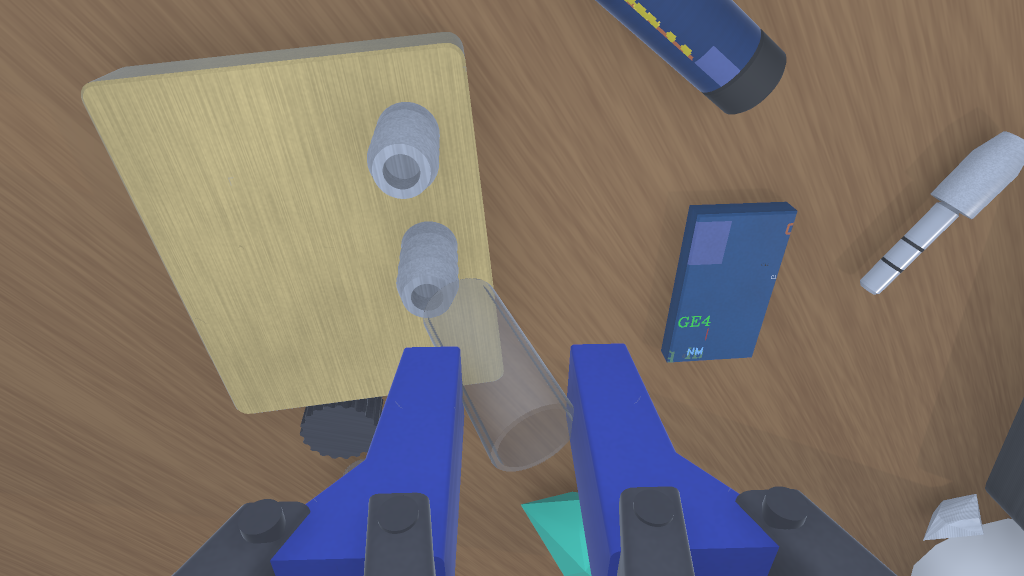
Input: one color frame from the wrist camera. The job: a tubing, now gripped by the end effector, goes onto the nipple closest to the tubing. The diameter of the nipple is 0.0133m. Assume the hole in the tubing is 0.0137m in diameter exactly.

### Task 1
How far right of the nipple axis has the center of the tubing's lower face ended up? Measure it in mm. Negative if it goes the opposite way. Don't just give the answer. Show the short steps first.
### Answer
Leading end at (460, 309), nipple at (427, 297)
Gap along the axis ≈ 3.3 mm
Pushed straight on, it lands at (459, 300)
Its miss has a component of 32.6 px right
Scale that way ≈ 4.87 px/mm
Offset = 32.6 / 4.87 = 6.7 mm
=> +6.7

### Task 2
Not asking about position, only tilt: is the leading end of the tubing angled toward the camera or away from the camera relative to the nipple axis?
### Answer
Toward

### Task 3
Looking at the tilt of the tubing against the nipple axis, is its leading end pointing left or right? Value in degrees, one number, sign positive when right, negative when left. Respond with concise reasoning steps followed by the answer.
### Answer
Leading end at (460, 309)
30 mm back along its center line: (525, 420)
If it were straight, that would be at (464, 418)
The difference has a component of 62.0 px right
At about 6.14 px/mm, that's 62.0 / 6.14 = 10.1 mm
Its rear end leans asin(10.1 / 30) = 20° that way, so its leading end points left
=> -20

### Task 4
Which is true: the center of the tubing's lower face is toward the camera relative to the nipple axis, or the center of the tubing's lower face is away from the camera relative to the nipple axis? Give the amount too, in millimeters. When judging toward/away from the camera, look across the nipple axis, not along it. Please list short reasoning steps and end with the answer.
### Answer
Leading end at (460, 309), nipple at (427, 297)
Gap along the axis ≈ 3.3 mm
Pushed straight on, it lands at (459, 300)
Its miss has a component of 2.6 px away from the camera
Scale that way ≈ 4.01 px/mm
Offset = 2.6 / 4.01 = 0.6 mm
=> Away, 0.6 mm
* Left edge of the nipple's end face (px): (401, 297)
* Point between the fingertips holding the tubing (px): (515, 383)
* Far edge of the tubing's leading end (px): (458, 337)
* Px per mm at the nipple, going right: 4.9
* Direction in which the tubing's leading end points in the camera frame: [-0.42, -0.59, 0.69]
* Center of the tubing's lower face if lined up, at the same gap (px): (426, 306)
